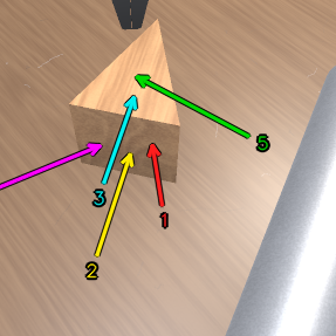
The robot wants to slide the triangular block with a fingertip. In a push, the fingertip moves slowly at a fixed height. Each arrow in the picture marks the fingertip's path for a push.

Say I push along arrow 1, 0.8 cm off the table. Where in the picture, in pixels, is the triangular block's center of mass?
(137, 111)

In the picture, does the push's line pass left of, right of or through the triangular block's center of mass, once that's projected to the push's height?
Right of it

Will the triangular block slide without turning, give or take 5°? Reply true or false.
false
